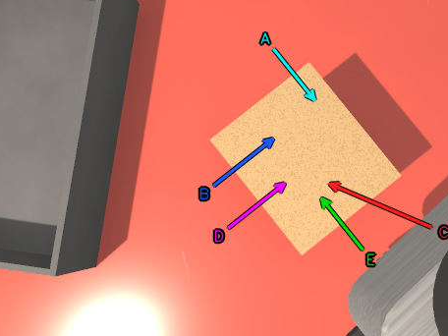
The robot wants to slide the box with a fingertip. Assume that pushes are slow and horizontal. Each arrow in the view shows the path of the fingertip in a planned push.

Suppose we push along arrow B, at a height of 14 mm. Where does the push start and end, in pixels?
From [214, 185] to [272, 139]

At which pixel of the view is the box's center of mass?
[301, 166]

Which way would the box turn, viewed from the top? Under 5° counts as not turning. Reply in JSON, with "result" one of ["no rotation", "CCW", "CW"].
{"result": "CW"}
